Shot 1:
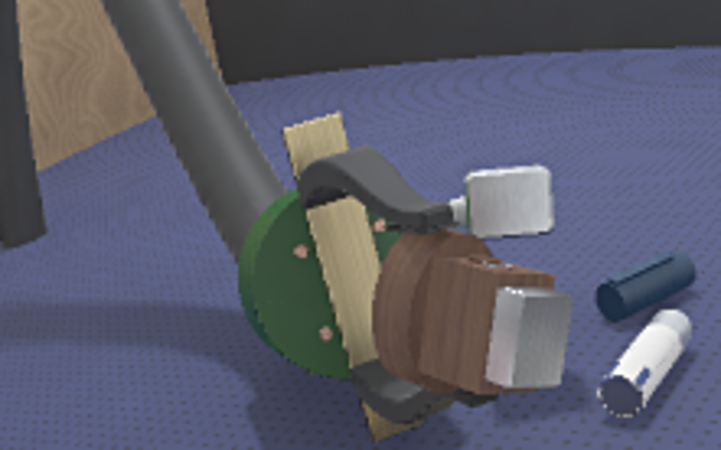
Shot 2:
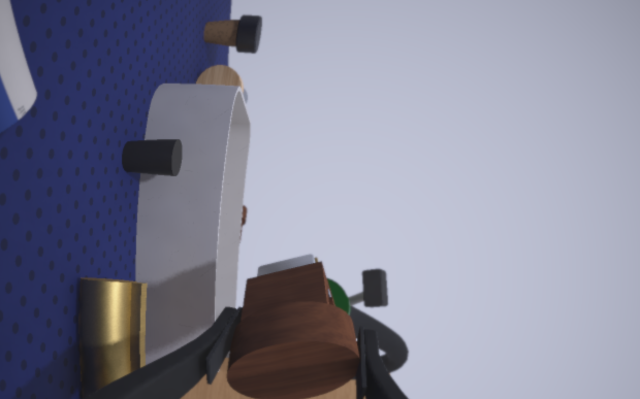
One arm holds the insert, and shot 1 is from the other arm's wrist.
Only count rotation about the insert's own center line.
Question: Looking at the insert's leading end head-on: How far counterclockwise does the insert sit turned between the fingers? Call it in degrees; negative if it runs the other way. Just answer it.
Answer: -19.6

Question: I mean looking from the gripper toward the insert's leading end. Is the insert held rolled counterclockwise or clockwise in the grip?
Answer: Counterclockwise

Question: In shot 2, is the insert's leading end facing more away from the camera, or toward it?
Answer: Away

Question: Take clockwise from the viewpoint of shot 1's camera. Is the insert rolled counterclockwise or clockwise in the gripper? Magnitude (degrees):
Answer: 19.6° clockwise
